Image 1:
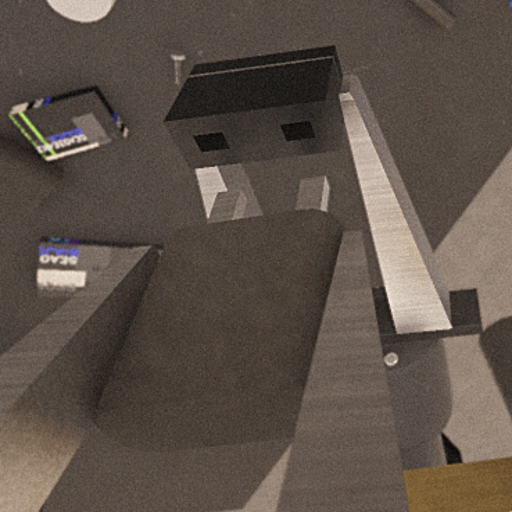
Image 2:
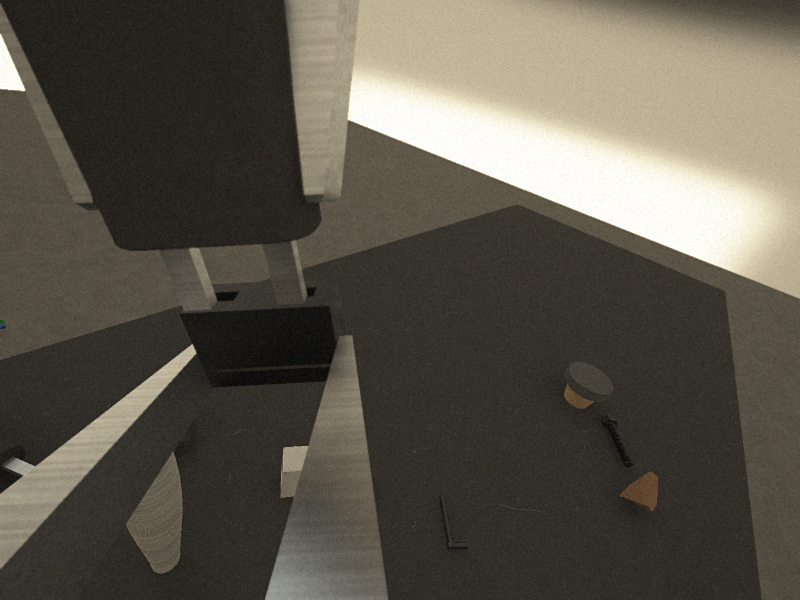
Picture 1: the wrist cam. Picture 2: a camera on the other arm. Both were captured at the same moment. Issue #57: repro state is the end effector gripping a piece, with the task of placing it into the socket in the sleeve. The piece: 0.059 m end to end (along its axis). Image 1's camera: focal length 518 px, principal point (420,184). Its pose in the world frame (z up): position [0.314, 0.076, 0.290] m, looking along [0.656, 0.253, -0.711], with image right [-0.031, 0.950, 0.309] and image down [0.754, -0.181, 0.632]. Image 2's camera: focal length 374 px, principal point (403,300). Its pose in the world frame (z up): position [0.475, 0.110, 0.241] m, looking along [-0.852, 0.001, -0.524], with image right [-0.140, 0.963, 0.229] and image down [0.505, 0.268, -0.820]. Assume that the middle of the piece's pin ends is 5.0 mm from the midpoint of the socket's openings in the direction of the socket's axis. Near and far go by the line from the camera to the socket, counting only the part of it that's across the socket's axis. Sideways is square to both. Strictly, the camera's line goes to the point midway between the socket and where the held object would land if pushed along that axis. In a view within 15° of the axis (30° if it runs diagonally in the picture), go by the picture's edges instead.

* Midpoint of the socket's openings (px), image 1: (254,136)
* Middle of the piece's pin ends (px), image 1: (274,188)
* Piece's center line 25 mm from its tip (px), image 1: (255,265)
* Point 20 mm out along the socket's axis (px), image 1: (236,192)
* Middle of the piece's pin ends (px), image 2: (247,304)
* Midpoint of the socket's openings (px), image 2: (262,294)
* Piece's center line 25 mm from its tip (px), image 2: (216,203)
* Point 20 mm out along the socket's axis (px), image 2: (243,226)
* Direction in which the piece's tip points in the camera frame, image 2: [0.04, 0.85, 0.52]
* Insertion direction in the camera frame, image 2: [0.05, 0.85, 0.53]
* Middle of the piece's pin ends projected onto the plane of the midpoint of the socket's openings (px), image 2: (252,321)
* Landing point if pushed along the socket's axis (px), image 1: (277,175)
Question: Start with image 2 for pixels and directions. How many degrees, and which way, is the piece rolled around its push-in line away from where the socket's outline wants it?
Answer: 2° counterclockwise.
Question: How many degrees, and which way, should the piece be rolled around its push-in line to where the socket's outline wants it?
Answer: 2° clockwise.
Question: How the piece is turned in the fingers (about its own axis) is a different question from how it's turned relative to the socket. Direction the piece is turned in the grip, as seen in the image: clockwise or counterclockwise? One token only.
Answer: counterclockwise
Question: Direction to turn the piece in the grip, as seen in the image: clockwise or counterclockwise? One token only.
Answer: clockwise
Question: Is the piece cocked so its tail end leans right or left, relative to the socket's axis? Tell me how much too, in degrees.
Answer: Right, 1 degree
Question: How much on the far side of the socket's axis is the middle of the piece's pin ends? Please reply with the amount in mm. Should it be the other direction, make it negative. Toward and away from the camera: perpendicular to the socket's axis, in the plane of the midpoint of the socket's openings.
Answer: -12.6
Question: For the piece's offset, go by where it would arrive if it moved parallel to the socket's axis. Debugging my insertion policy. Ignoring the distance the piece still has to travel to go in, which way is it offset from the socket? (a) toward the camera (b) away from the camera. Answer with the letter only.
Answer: a
